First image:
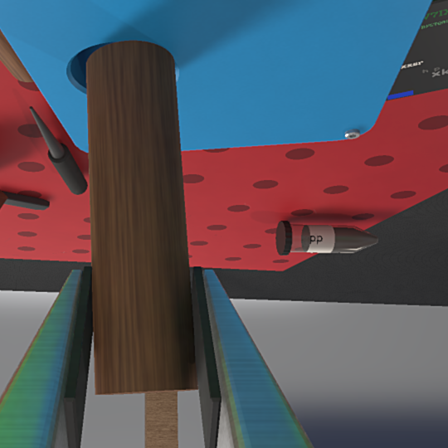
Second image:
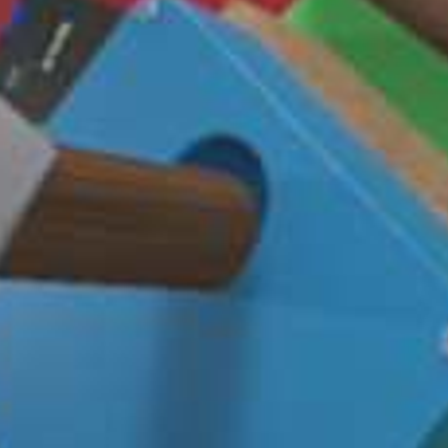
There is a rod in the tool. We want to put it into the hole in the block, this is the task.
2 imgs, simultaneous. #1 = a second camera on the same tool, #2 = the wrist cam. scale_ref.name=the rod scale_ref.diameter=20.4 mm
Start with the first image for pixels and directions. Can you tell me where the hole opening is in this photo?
(122, 74)
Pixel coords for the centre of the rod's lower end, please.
(130, 66)
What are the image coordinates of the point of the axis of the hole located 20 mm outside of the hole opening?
(122, 152)
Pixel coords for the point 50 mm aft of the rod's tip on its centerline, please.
(141, 280)
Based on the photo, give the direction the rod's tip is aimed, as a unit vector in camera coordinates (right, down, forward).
[-0.05, -0.96, 0.27]
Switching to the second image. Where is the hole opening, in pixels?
(209, 205)
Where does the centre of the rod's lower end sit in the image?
(211, 232)
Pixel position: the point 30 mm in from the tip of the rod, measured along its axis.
(84, 215)
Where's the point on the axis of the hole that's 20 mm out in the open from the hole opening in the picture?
(134, 188)
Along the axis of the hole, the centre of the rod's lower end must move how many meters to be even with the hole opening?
0.001 m
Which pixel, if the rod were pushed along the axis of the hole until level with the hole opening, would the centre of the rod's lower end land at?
(213, 232)
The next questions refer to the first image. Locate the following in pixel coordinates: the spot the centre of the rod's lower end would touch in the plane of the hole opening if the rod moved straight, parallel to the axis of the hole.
(130, 63)
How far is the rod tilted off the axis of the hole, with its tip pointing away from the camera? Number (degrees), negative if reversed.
0
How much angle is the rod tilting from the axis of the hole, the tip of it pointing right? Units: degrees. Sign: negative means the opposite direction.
-3
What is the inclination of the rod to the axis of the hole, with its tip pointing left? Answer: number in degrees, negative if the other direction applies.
3
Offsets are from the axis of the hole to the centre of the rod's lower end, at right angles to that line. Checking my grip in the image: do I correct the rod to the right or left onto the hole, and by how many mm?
Left, 2 mm
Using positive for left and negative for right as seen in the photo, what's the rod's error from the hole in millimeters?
-2 mm
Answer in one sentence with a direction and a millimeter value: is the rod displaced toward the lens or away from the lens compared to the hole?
It is displaced 5 mm toward the lens.
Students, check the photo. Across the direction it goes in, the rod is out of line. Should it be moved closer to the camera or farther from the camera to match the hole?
Farther
